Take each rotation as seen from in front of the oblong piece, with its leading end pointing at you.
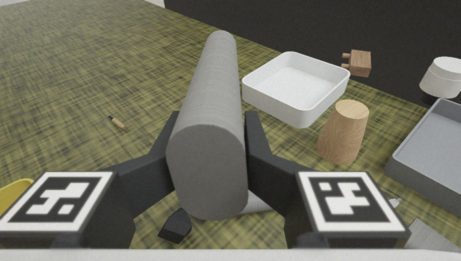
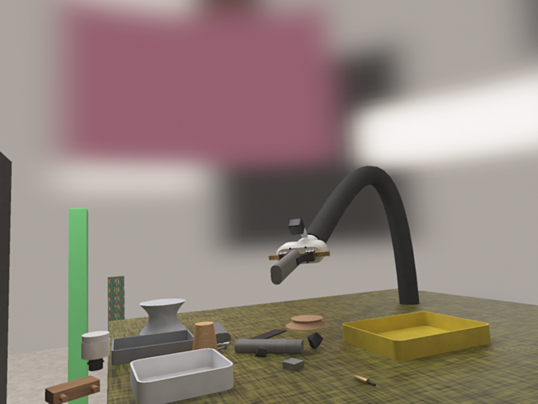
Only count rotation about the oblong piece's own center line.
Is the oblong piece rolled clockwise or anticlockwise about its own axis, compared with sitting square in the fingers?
Clockwise

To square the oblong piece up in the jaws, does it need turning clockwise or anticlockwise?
Anticlockwise
